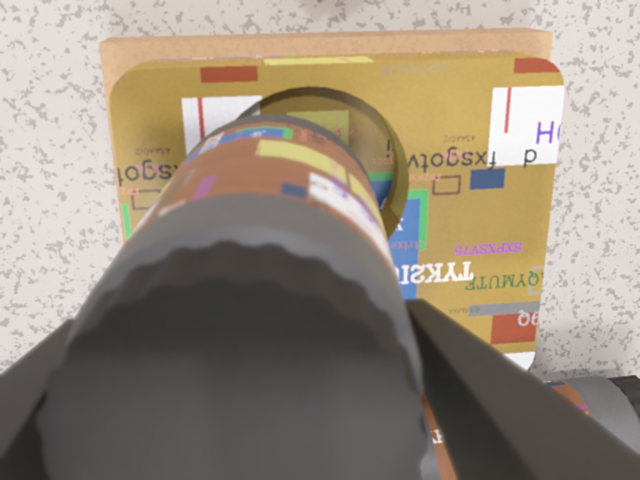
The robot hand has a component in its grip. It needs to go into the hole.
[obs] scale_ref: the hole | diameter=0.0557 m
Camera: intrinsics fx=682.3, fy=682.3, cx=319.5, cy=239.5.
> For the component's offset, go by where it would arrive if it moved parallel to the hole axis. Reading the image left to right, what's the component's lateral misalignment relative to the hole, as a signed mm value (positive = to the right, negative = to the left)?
-11 mm

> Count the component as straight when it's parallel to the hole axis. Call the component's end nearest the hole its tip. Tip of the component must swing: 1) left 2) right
1

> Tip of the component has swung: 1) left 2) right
2

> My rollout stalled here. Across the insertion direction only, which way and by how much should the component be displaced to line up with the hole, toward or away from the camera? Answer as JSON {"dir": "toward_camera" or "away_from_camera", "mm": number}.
{"dir": "toward_camera", "mm": 2}

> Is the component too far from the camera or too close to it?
Too far from the camera, by 2 mm.
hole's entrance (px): [310, 188]
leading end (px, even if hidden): [273, 214]
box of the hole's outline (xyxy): [208, 86, 408, 280]
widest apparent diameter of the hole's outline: 201 px
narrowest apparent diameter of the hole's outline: 192 px
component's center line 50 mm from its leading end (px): [260, 296]
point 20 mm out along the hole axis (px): [318, 211]
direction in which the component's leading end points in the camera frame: [-0.01, -0.36, 0.93]
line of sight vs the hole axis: 18°
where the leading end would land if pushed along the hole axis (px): [272, 204]
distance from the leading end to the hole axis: 11 mm
